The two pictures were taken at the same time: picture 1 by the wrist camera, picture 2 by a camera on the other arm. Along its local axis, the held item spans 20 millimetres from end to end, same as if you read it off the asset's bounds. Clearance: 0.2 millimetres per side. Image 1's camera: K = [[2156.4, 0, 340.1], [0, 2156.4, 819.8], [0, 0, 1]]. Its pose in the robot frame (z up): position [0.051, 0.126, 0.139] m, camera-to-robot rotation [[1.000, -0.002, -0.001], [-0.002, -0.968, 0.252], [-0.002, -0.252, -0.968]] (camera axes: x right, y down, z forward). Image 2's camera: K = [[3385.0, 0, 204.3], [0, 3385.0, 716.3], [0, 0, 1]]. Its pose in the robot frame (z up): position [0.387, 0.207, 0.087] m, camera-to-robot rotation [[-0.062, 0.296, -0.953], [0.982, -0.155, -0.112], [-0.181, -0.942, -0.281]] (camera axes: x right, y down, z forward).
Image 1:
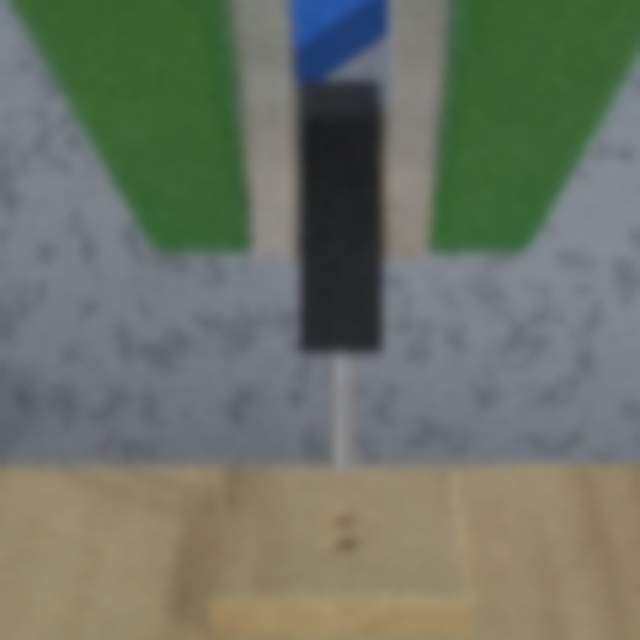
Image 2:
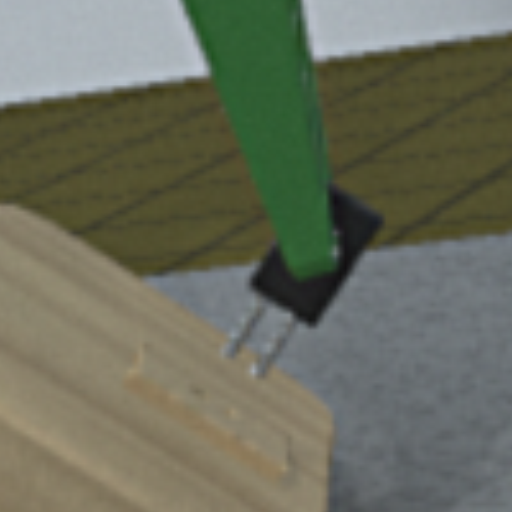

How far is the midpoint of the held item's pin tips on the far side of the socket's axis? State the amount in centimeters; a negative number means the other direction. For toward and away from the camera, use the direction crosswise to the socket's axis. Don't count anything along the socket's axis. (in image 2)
0.0
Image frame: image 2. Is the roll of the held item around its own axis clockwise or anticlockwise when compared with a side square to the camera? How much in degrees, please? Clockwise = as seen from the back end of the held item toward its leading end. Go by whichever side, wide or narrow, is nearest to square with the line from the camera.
Unclear from this view: somewhere between 8° clockwise and 41° anticlockwise. A closer look or another angle would help.
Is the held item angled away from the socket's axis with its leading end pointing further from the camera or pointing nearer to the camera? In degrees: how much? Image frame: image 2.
0°
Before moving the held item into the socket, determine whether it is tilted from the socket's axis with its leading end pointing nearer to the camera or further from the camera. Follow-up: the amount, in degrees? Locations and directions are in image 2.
0°
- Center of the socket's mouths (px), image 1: (339, 530)
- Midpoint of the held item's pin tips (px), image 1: (342, 453)
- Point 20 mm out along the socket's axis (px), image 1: (338, 190)
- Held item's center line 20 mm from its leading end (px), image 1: (340, 99)
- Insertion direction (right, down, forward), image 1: [0.00, 0.84, 0.54]
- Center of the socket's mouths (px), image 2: (215, 403)
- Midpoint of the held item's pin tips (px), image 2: (241, 365)
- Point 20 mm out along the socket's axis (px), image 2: (323, 237)
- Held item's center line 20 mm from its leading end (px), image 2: (350, 198)
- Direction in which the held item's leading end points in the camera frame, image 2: [-0.54, 0.80, 0.28]
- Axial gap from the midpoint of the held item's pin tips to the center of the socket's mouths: 0.5 cm
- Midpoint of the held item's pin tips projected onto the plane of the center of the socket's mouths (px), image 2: (216, 404)
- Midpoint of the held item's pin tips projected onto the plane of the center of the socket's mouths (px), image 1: (342, 529)
